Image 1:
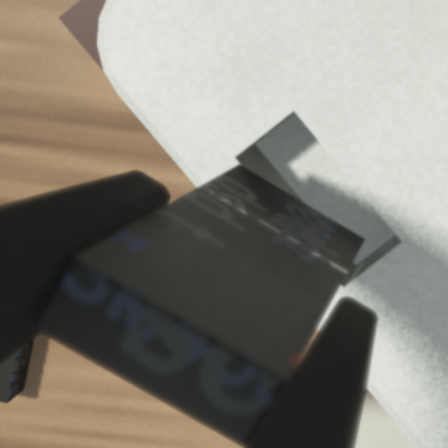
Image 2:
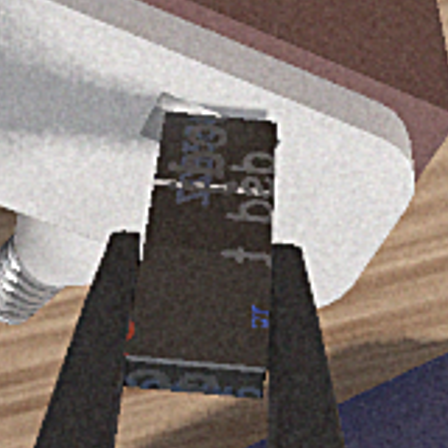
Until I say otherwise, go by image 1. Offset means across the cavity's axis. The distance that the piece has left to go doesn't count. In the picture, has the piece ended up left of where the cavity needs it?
Yes

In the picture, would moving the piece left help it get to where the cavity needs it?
No

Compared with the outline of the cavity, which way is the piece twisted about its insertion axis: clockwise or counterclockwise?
It's twisted counterclockwise.

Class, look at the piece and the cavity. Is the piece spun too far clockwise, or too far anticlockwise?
anticlockwise

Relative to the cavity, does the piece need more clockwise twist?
Yes.

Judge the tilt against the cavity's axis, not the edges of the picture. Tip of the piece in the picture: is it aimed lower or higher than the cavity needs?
lower

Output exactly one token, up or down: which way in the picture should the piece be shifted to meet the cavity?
up

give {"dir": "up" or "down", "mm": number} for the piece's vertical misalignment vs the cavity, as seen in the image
{"dir": "down", "mm": 2.2}

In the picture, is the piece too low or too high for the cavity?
It's too low in the picture.

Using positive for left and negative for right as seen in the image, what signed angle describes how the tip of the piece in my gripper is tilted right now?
2°
